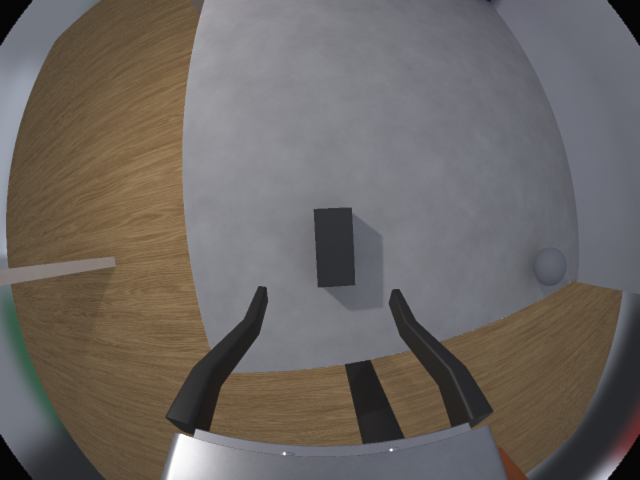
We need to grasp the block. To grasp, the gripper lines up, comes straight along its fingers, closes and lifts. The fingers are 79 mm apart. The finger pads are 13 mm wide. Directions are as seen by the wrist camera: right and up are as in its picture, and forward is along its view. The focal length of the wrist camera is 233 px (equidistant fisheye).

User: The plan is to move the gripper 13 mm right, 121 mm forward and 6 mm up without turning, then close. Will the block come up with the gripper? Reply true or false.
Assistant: true

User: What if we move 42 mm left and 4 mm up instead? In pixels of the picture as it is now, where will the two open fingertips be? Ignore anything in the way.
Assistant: (207, 285) and (325, 292)

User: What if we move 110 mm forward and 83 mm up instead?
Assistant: (289, 196) and (360, 198)

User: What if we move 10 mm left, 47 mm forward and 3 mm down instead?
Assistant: (268, 285) and (362, 287)
